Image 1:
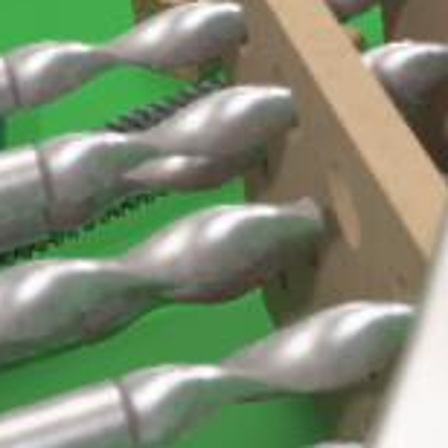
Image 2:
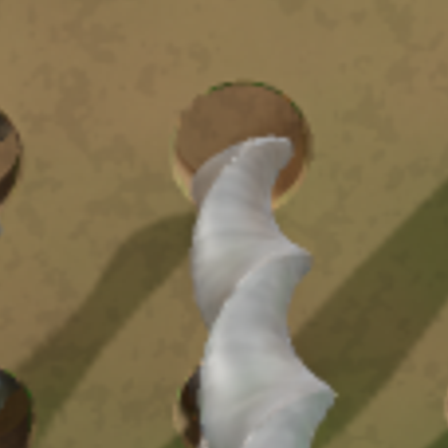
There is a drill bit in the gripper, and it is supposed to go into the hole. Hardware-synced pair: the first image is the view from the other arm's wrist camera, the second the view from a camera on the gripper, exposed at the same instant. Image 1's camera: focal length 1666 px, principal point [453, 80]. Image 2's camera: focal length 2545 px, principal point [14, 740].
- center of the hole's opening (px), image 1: [343, 205]
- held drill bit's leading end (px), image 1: [313, 213]
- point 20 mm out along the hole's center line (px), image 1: [163, 260]
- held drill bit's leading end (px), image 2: [241, 168]
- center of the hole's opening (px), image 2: [240, 151]
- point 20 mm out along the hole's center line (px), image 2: [253, 264]
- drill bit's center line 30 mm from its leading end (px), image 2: [261, 354]
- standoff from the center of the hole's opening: 3 mm
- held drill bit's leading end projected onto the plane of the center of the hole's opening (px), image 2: [239, 151]
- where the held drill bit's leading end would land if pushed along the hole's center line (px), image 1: [343, 204]

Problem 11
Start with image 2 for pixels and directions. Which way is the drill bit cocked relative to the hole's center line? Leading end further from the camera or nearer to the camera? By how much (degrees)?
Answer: 0°
